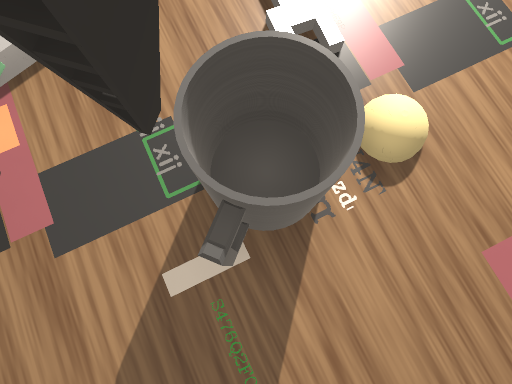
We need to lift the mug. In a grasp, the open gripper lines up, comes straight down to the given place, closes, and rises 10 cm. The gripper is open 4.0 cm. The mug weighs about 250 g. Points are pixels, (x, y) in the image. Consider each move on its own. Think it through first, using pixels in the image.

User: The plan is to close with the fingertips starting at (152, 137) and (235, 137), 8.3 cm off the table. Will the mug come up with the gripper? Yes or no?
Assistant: Way in: clear.
The fingers overlap it by 1.0 cm from their tips.
Width at the pads: 0.4 cm
Once gripped, the pads press on it head-on.
Weight: about 250 g
Center of mass: (262, 161), 3.9 cm horizontally from the middle of where it's gripped
The pads can hold that.
Answer: Yes

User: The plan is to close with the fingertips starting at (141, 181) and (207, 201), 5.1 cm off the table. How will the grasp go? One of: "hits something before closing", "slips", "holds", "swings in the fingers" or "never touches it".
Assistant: Way in: a finger hits the mug at (197, 174).
Answer: hits something before closing

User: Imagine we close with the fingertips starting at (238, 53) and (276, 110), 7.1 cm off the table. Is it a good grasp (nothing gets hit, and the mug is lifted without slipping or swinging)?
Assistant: Way in: clear.
The fingers overlap it by 2.1 cm from their tips.
Width at the pads: 0.5 cm
Once gripped, the pads press on it about 5° from head-on.
Weight: about 250 g
Center of mass: (262, 161), 4.7 cm horizontally from the middle of where it's gripped
The pads can hold that.
Answer: Yes

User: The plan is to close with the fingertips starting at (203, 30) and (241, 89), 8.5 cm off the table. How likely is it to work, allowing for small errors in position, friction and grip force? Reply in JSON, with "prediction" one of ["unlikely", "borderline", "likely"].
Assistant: Way in: clear.
The fingers overlap it by 0.8 cm from their tips.
Width at the pads: 0.3 cm
Once gripped, the pads press on it head-on.
Weight: about 250 g
Center of mass: (262, 161), 4.5 cm horizontally from the middle of where it's gripped
The pads can hold that.
Answer: {"prediction": "likely"}

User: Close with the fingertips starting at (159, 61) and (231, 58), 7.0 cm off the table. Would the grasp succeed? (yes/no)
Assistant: Way in: a finger hits the mug at (238, 35).
Answer: no
